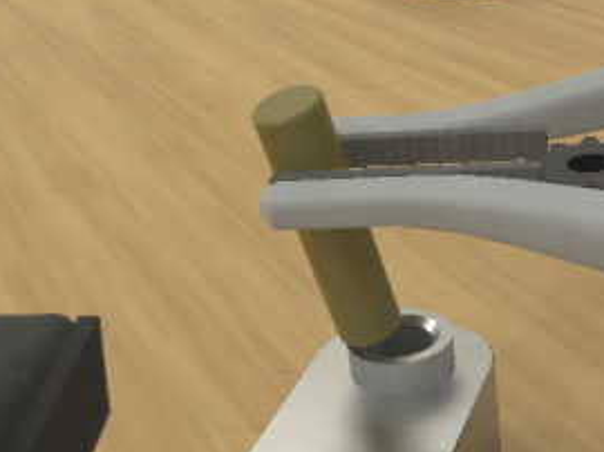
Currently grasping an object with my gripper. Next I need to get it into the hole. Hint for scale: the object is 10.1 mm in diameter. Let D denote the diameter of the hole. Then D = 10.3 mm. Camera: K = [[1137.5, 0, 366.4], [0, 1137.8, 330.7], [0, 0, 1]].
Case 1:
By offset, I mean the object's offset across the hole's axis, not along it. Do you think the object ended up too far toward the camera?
No
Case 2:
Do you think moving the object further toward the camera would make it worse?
No
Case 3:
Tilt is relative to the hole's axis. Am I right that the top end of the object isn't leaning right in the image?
Yes
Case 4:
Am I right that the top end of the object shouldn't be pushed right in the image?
No
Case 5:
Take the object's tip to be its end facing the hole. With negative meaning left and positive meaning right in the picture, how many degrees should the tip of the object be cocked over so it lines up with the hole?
-10°
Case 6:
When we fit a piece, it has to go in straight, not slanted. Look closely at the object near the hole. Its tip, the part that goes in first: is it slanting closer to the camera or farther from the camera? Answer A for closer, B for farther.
B
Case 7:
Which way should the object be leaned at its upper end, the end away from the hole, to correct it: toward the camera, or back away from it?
Back away from it
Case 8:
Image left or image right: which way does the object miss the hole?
Image left
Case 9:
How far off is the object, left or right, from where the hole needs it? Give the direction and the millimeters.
4 mm left
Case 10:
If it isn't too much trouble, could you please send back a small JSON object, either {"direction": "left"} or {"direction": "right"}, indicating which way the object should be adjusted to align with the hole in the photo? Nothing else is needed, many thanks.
{"direction": "right"}
